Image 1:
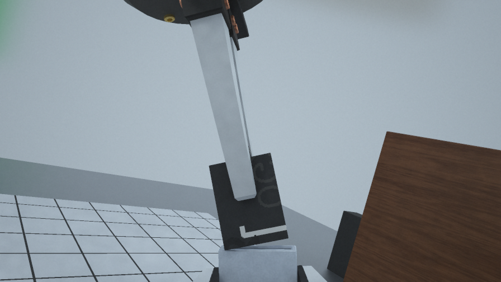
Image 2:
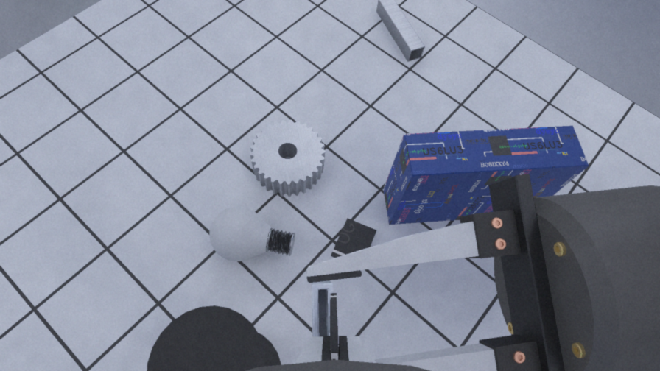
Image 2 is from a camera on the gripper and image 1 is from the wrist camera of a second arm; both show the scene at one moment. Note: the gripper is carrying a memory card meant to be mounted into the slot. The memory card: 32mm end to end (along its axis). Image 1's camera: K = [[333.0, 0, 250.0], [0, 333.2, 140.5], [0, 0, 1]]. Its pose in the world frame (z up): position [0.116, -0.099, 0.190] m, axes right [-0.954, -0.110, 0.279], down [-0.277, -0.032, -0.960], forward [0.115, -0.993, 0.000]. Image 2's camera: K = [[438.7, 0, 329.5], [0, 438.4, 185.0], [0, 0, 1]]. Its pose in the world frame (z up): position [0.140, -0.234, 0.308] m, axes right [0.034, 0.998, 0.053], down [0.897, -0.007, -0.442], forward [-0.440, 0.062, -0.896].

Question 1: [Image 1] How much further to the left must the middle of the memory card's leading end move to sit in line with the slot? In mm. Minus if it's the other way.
-0.4
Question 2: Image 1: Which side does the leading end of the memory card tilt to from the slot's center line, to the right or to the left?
right
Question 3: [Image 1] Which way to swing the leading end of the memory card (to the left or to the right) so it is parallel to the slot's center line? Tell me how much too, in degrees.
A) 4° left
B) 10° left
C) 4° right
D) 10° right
B
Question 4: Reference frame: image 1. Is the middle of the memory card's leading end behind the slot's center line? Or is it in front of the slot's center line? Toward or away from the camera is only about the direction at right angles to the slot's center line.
in front
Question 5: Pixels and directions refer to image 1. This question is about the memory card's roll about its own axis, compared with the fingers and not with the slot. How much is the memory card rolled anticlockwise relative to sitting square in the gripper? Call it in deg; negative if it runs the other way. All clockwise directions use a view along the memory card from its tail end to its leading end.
2
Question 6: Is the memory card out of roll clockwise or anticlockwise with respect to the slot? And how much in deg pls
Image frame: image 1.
anticlockwise, 1°
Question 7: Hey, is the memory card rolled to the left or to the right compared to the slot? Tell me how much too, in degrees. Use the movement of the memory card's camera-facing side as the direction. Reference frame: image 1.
right, 1°
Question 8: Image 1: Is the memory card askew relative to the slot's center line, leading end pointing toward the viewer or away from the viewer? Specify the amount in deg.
toward, 5°
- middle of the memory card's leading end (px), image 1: (256, 244)
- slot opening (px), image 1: (257, 247)
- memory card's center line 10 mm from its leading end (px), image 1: (251, 216)
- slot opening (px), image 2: (323, 327)
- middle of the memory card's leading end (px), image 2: (334, 327)
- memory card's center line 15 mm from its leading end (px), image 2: (335, 345)
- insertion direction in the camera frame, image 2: [-0.06, 0.15, 0.99]
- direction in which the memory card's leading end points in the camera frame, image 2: [0.01, -0.04, 1.00]
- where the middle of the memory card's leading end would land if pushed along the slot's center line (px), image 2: (334, 326)
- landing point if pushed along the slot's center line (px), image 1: (256, 250)
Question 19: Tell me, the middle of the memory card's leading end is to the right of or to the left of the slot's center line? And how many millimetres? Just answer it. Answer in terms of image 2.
right, 3.6 mm
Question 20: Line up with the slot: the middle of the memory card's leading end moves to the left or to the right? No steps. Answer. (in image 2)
left
